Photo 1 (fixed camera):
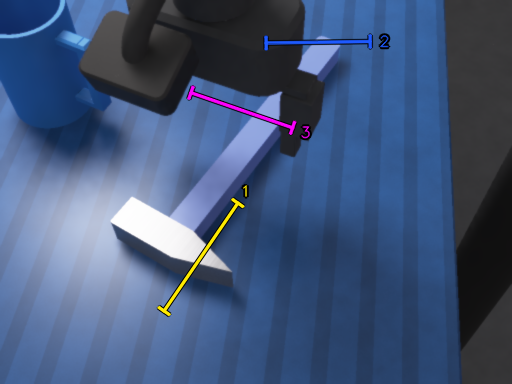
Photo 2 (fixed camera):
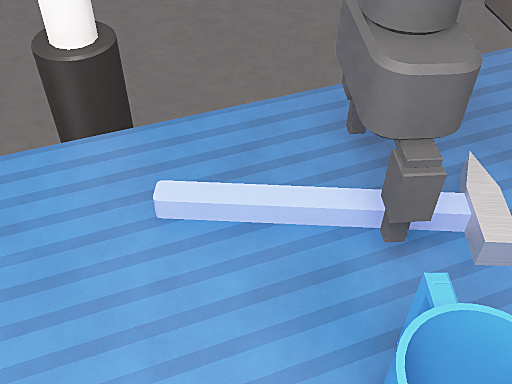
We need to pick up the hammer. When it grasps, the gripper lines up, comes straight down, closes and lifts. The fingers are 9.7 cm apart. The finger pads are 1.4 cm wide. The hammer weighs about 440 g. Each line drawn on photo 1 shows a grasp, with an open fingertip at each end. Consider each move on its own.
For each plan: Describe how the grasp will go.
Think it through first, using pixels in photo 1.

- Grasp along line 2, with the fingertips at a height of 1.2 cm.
Open fingertips: [266, 43] and [370, 41]
Way in: clear.
The fingers overlap it by 0.7 cm from their tips.
They only catch its edge, so the first finger pushes it aside.
Answer: A finger catches its edge, and pushes it aside.

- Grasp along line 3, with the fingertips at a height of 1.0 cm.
Open fingertips: [190, 92] and [292, 127]
Way in: clear.
The fingers overlap it by 0.9 cm from their tips.
Width at the pads: 2.3 cm
Once gripped, the pads press on it head-on.
Weight: about 440 g
Center of mass: [181, 224], 12.5 cm horizontally from the middle of where it's gripped
That's more twist than the pads can resist.
Answer: It swings in the fingers, since they grip too far from its center of mass.
